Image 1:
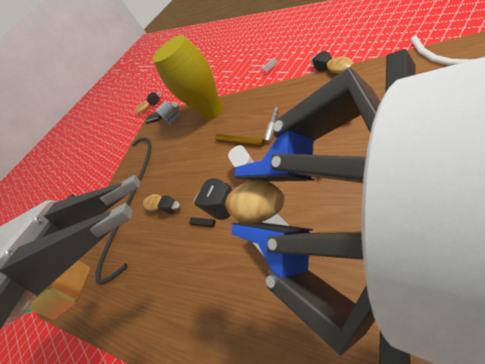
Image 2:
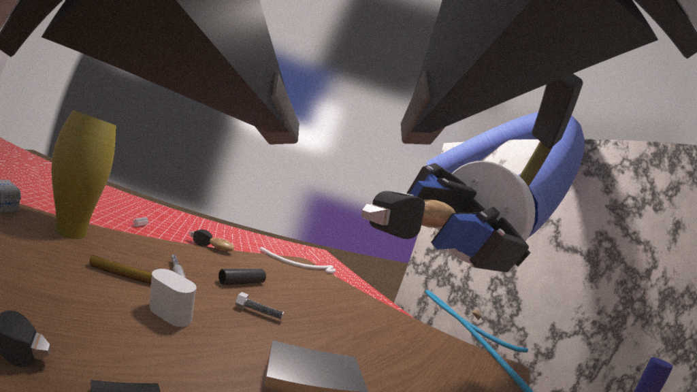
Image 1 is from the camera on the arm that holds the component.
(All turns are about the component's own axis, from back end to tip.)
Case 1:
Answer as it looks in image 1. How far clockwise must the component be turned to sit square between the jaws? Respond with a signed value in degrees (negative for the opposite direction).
-27

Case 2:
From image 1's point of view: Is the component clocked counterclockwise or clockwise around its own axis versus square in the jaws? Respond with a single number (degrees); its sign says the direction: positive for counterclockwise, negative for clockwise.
-27

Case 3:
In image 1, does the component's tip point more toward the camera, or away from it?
away

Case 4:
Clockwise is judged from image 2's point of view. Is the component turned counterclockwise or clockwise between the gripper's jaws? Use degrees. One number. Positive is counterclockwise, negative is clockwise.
27
